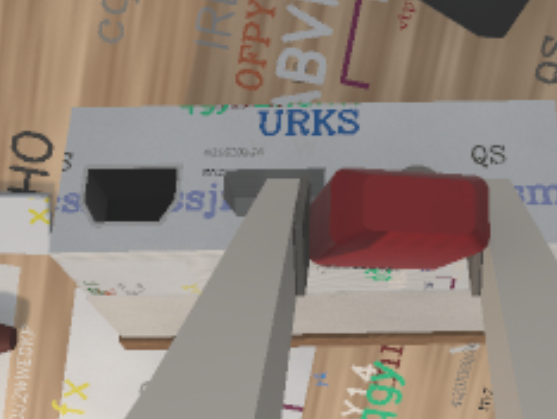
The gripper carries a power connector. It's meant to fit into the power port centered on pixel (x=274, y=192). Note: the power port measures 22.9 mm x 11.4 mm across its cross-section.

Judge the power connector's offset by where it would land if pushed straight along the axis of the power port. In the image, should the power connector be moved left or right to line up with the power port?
Left
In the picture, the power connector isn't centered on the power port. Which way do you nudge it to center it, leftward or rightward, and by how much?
Leftward, 17 mm
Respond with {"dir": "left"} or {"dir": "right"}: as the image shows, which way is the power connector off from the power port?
{"dir": "right"}
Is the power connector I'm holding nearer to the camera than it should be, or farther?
It's nearer than it should be.
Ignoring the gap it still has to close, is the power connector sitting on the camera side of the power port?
Yes
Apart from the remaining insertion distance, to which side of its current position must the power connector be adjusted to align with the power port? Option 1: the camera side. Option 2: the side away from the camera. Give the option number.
2
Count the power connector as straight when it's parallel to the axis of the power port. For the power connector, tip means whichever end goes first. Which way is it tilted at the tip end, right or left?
left
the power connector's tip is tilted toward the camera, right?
no
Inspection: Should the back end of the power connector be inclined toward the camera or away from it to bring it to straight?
The back end should be inclined 15° away from the camera.
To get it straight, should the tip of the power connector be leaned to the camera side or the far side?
Lean it 15° to the camera side.
